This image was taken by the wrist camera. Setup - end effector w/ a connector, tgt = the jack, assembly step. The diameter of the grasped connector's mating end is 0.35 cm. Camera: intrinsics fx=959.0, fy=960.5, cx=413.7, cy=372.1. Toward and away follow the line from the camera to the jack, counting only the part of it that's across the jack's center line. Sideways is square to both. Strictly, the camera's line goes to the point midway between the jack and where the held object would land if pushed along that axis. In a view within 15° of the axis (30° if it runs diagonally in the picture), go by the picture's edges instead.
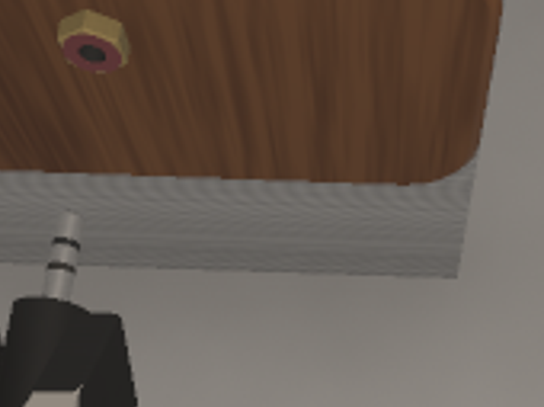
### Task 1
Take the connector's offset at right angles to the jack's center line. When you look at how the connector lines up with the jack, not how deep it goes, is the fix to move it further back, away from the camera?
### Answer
No
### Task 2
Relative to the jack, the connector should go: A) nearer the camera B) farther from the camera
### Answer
A
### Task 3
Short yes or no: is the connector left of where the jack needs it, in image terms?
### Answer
No
